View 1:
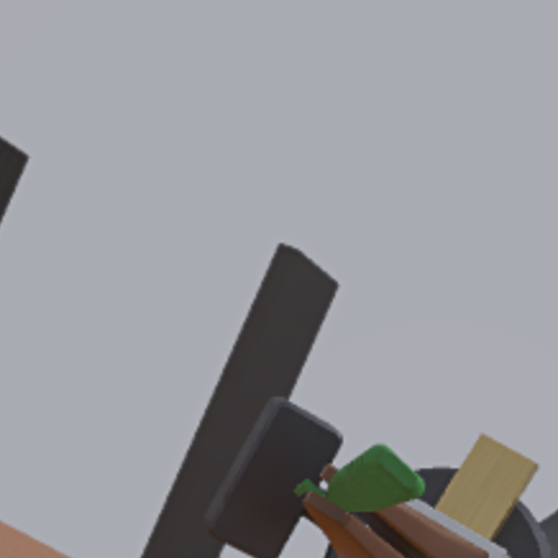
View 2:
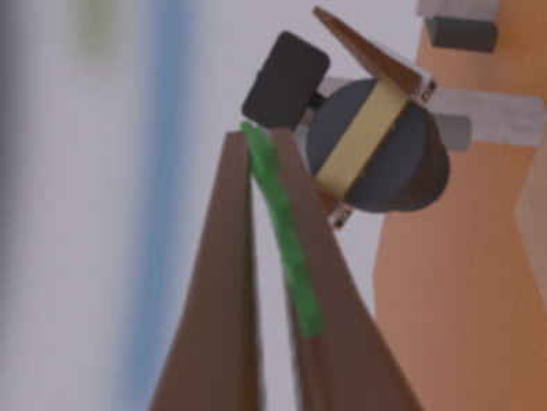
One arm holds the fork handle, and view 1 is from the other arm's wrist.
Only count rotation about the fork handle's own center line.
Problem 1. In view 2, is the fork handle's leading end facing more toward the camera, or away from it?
Away
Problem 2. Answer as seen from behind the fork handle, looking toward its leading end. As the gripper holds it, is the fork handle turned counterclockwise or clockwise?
Counterclockwise
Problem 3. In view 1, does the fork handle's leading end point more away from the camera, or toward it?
Toward
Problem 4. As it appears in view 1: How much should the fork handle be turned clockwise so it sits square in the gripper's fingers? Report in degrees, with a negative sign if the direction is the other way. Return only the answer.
-10
